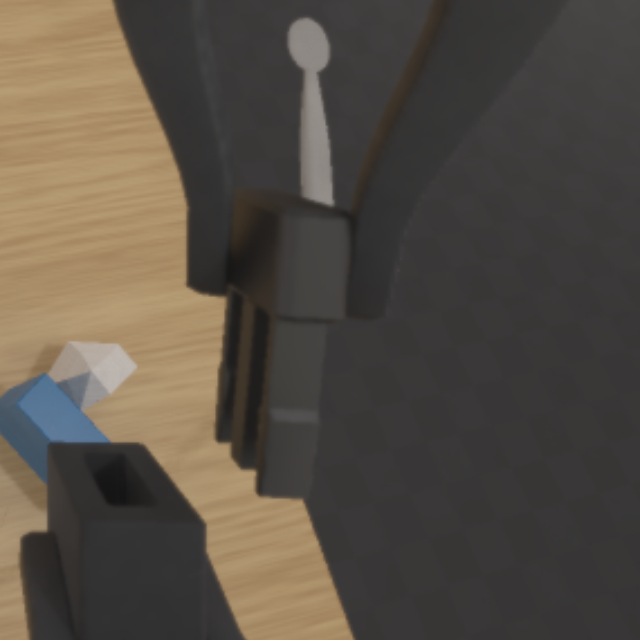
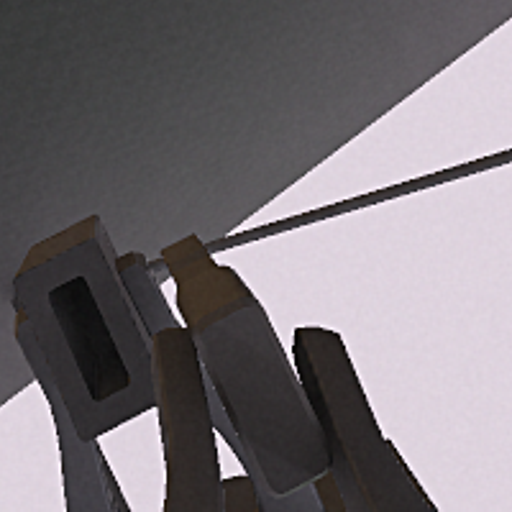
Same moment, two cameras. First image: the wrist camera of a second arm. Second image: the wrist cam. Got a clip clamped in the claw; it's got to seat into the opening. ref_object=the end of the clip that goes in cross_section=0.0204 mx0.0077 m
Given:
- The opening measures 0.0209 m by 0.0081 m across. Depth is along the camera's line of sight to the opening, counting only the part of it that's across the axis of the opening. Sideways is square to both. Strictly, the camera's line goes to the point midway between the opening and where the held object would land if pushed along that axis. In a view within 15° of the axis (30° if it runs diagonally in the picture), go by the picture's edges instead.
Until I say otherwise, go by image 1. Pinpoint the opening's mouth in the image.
[116, 477]
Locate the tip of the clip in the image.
[258, 466]
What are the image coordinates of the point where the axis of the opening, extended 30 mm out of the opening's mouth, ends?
[116, 296]
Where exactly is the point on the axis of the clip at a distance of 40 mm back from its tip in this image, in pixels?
[280, 227]
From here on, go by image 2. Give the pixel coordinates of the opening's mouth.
[88, 337]
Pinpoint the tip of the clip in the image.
[198, 288]
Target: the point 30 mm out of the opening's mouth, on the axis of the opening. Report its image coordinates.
[83, 393]
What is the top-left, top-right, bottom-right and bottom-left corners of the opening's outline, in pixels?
[45, 293], [82, 273], [132, 383], [94, 404]
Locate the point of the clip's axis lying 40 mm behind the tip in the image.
[255, 383]
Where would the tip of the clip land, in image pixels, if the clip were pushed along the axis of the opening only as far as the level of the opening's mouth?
[197, 285]
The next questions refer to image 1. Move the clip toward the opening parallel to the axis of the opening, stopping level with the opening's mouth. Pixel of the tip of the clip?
[258, 481]
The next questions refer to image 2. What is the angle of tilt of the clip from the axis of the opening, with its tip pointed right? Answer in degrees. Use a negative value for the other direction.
-4.8
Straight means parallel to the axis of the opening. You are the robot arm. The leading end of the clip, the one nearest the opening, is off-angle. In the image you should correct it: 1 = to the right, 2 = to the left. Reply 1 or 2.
1
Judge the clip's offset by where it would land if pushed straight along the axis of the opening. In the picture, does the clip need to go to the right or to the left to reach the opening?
It needs to go to the left.
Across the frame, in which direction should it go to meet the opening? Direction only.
left
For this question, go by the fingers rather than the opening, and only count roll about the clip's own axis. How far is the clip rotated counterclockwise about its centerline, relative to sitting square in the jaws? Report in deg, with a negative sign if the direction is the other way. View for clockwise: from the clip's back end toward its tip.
25.2
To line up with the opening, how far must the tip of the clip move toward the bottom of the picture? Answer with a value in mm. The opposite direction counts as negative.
9
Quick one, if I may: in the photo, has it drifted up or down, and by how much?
Up, 9 mm
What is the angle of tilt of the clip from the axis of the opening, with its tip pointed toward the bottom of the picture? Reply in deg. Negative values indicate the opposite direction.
-5.4
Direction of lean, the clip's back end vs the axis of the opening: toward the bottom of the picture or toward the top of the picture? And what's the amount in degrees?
down, 5.4°
